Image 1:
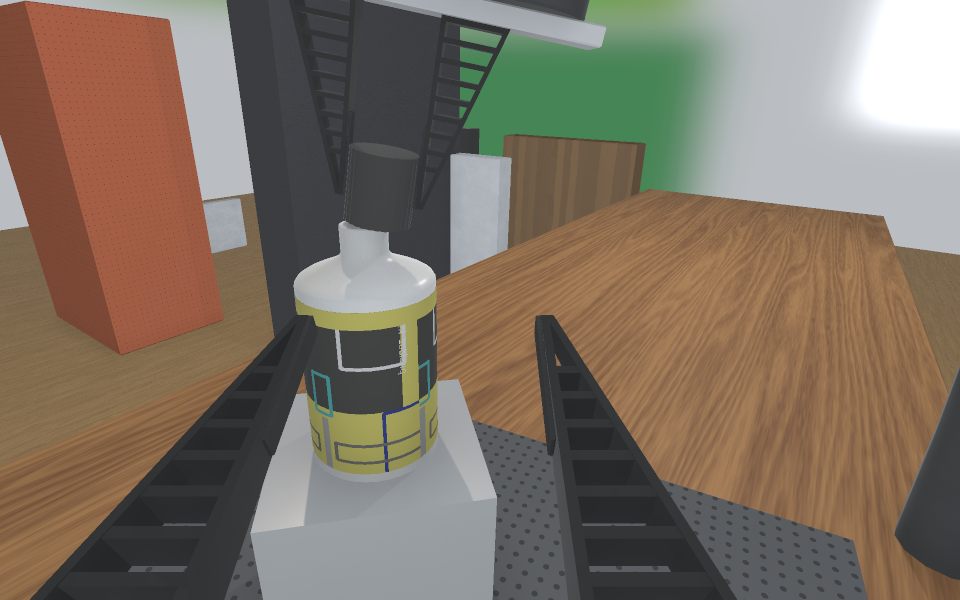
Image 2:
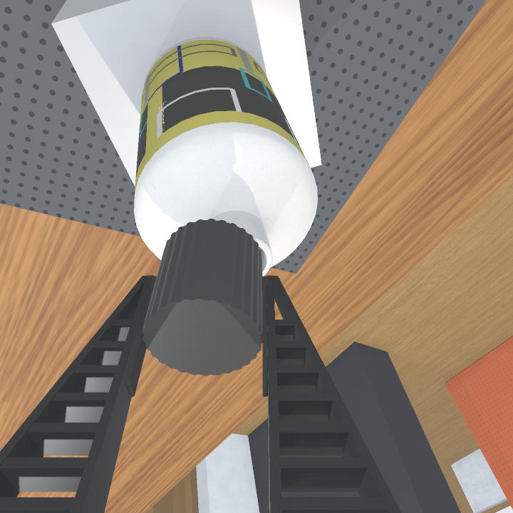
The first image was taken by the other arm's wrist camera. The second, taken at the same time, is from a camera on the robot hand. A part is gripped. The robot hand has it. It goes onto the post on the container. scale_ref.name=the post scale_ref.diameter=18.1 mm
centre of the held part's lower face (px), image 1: (377, 220)
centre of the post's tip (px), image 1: (363, 223)
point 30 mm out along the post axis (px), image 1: (357, 139)
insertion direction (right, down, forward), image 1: [-0.02, 0.93, 0.37]
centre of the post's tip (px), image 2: (238, 263)
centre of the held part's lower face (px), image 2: (213, 258)
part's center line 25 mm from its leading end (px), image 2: (203, 339)
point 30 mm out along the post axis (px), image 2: (257, 361)
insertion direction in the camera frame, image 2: [-0.17, -0.67, 0.72]
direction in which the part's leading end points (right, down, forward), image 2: [0.00, -0.65, 0.76]
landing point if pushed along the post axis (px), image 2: (212, 252)
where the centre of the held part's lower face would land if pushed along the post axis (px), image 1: (377, 226)
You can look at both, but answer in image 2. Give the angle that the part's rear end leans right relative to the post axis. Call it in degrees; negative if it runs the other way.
-9.5
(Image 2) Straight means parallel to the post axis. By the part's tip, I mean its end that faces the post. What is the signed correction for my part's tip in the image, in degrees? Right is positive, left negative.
-9.5°
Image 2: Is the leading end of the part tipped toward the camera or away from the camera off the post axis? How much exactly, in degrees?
away, 3.2°
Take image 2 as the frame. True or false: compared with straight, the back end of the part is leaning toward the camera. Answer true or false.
true
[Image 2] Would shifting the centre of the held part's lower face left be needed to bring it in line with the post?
no
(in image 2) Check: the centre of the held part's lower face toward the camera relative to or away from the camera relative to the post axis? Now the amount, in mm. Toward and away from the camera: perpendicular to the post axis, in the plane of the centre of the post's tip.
toward, 5 mm
